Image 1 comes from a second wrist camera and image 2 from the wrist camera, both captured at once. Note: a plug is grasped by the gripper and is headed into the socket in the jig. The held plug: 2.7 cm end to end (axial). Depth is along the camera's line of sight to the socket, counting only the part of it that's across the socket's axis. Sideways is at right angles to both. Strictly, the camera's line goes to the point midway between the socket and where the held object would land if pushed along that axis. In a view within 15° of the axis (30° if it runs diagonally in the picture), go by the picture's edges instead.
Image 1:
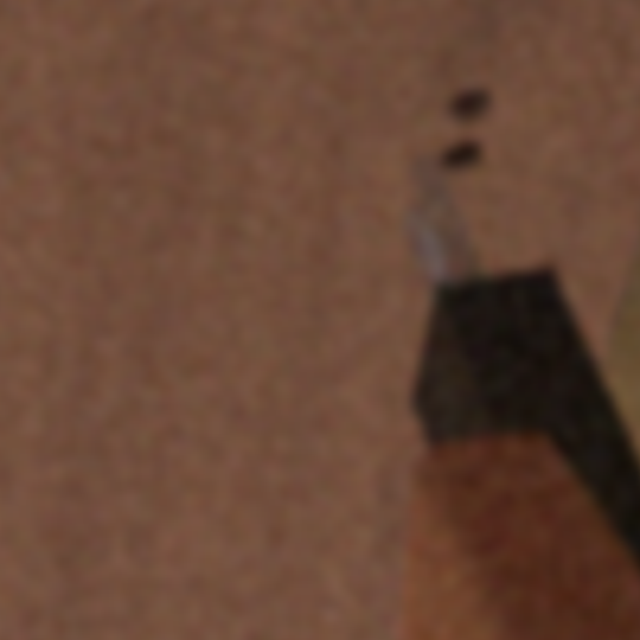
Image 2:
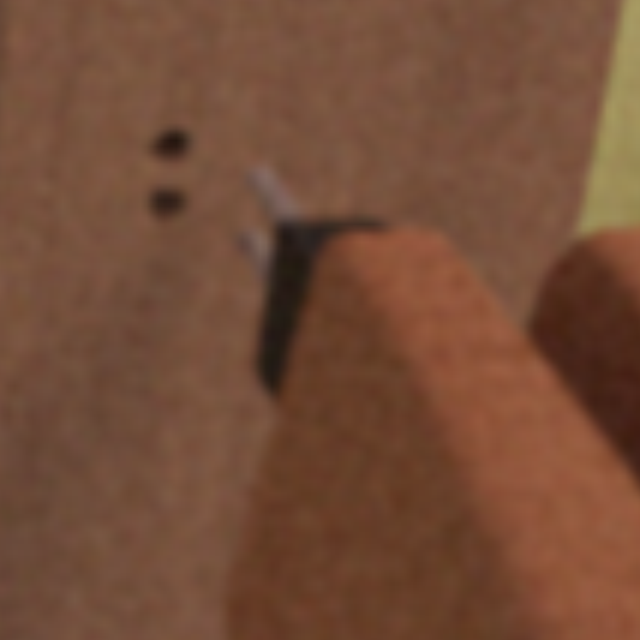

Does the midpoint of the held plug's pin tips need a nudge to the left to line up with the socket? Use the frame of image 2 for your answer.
Yes

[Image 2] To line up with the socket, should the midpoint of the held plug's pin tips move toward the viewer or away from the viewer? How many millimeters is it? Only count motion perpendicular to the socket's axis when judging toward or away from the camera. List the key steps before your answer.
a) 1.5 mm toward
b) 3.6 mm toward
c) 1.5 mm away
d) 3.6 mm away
Image 2: tip at (253, 209), socket at (169, 177)
Image 1: tip at (418, 190), socket at (468, 131)
Let g be the gap along the axis, d the offset away from image 2's camera, and s the offset to the right in image 2
s ≈ 1.8 mm
In image 2 it looks 2.5 mm out along the axis: 0.56 g + 0.83 d - 0.01 s = 2.5
In image 1 it looks 1.2 mm out along the axis: 0.79 g - 0.59 d + 0.15 s = 1.2
Solving: g = 2.3 mm, d = 1.5 mm
So: a

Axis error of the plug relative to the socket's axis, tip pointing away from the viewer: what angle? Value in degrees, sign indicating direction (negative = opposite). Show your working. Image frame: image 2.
Tip at (253, 209)
10 mm back along its center line: (360, 357)
If it were straight, that would be at (360, 357)
The difference has a component of 0.2 px toward the viewer
At about 24.8 px/mm, that's 0.2 / 24.8 = 0.0 mm
Its back end leans asin(0.0 / 10) = 0° that way
So: 0
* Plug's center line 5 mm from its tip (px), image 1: (468, 310)
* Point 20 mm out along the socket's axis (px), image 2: (384, 494)
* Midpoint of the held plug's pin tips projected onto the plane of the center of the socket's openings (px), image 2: (231, 179)
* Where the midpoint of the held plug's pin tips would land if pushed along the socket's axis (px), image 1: (396, 138)
